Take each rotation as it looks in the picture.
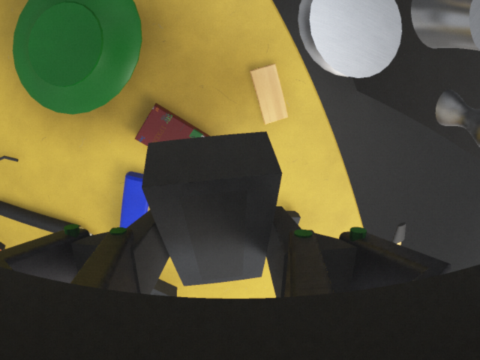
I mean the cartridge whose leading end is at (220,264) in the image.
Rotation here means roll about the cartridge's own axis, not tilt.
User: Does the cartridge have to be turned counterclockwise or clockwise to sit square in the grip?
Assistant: clockwise
